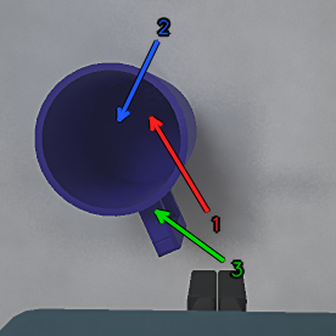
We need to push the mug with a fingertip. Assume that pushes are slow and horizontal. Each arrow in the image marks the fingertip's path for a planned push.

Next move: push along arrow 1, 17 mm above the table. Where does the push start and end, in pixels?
From (207, 210) to (151, 118)

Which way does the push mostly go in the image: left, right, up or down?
up

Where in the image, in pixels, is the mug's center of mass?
(134, 144)

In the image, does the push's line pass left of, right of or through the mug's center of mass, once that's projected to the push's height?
Right of it

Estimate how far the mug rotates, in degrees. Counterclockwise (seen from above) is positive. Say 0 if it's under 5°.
22
